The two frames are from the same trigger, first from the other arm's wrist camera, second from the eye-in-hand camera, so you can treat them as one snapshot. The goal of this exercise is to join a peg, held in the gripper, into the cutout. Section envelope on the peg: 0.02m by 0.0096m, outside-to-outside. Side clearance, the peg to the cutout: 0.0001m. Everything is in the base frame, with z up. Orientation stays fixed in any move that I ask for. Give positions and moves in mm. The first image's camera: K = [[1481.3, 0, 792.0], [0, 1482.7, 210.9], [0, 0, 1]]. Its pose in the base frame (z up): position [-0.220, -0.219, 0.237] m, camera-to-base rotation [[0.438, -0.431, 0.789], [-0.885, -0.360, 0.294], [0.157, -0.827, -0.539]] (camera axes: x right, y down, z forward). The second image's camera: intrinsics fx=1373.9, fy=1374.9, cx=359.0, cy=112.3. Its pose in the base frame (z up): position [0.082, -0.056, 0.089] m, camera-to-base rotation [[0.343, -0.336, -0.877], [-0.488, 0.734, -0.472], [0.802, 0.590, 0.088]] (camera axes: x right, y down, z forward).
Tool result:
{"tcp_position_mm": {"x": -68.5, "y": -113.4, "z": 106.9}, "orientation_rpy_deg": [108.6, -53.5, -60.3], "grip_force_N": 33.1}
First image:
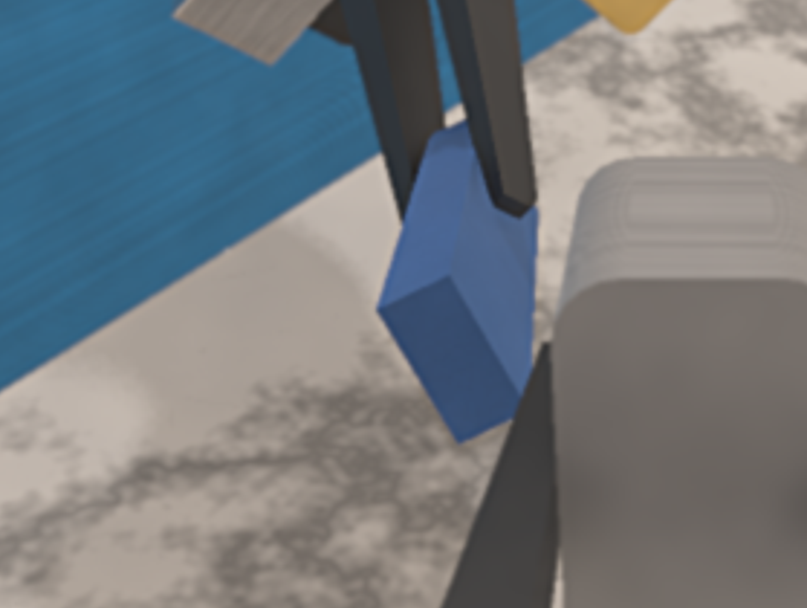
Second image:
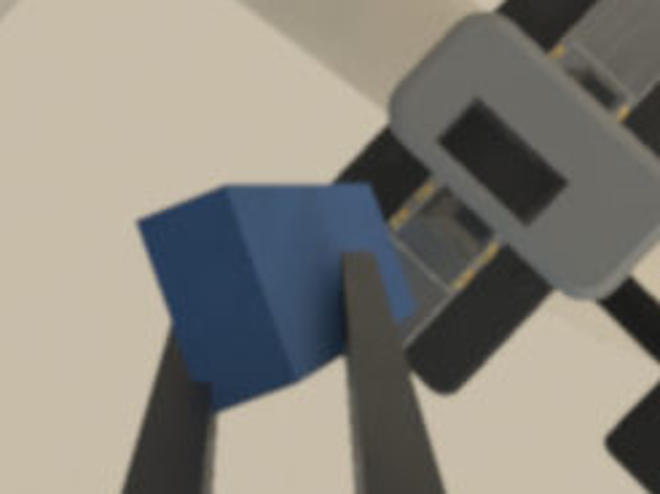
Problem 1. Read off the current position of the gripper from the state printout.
{"x": -68.5, "y": -113.4, "z": 106.9}

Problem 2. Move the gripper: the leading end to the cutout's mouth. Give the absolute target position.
{"x": -66.2, "y": -139.8, "z": 117.1}

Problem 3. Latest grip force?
33.1 N
